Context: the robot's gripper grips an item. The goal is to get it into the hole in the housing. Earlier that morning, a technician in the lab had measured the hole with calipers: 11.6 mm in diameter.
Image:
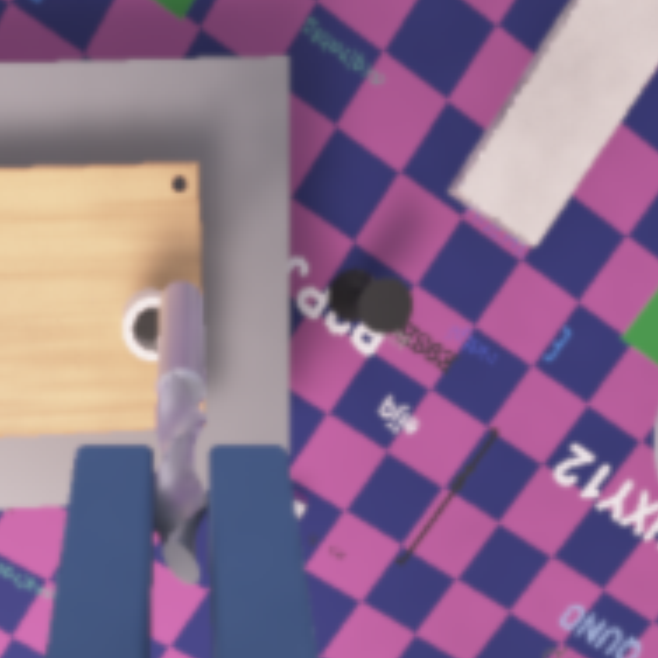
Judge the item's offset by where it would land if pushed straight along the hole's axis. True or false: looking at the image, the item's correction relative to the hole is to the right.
False
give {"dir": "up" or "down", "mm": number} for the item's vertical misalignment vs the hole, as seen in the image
{"dir": "up", "mm": 8}
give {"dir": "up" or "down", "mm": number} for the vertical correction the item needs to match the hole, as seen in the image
{"dir": "down", "mm": 8}
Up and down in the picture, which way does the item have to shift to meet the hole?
Down
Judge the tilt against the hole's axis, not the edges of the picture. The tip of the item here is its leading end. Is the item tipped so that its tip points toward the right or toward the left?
Its tip points toward the right.
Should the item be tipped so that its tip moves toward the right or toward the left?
Its tip should move toward the left.
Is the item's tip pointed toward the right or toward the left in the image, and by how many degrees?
Toward the right, 4°
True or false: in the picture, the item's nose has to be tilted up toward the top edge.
False
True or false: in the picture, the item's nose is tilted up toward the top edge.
True
